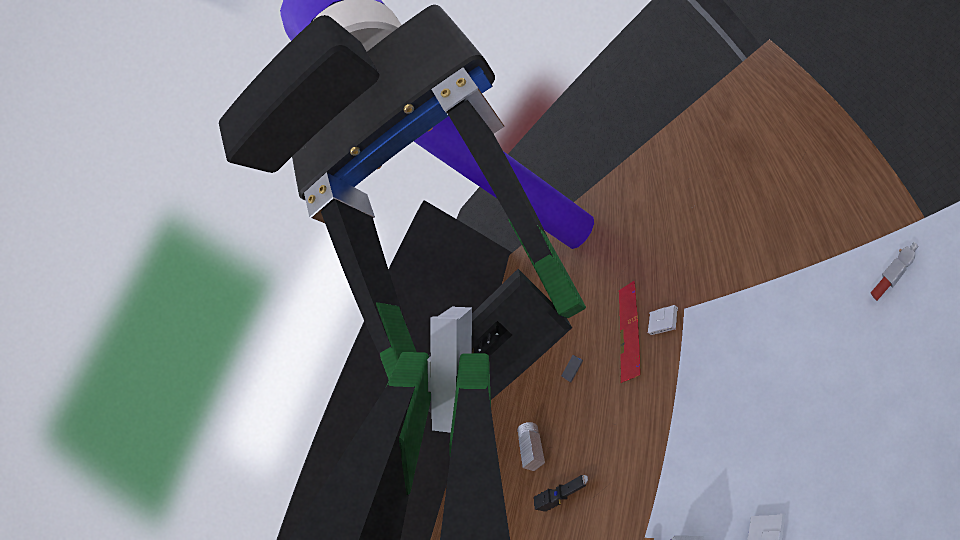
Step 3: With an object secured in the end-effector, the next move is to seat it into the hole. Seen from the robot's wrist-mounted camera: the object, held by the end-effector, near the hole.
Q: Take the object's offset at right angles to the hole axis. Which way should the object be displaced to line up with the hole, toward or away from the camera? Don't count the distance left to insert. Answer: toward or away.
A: away

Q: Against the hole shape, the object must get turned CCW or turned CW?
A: CW

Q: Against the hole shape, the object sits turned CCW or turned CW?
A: CCW
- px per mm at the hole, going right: 2.9
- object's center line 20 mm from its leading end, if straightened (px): [454, 379]

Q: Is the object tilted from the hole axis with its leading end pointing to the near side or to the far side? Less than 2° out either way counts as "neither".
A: far side

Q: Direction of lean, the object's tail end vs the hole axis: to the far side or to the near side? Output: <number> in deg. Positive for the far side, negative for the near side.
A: -5
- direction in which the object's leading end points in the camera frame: [0.16, -0.06, 0.98]
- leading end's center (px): [461, 354]

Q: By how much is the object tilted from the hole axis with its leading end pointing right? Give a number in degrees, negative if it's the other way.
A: +7

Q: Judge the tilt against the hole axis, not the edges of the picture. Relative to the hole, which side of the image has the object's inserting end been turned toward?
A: Right

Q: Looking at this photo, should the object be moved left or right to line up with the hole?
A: It should be moved right.

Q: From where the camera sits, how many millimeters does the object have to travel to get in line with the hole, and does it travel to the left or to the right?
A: 3 mm, to the right
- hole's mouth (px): [470, 359]
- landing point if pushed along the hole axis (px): [462, 351]
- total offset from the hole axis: 4 mm
